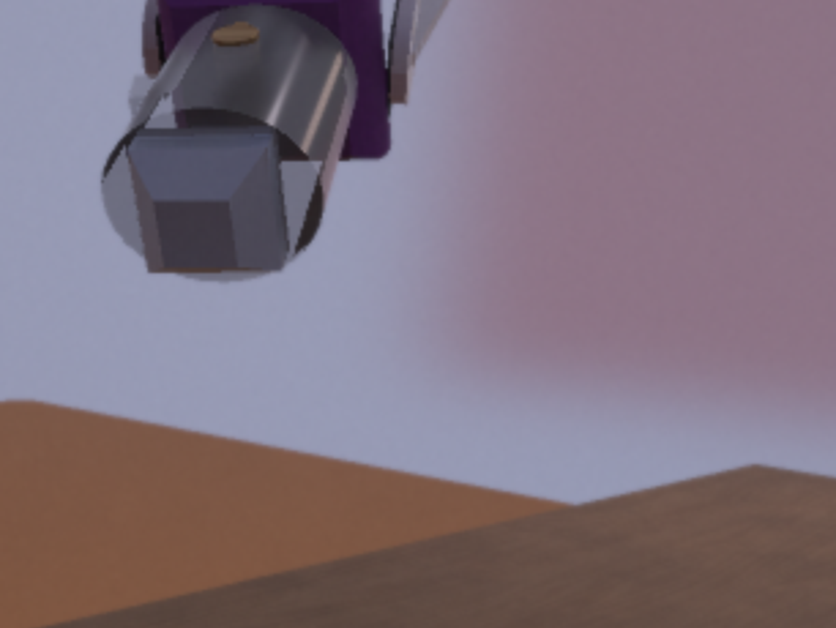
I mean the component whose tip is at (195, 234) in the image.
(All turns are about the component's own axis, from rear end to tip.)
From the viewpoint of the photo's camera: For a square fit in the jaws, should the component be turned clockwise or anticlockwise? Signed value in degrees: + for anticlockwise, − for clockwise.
-8

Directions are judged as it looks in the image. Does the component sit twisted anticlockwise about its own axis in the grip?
yes
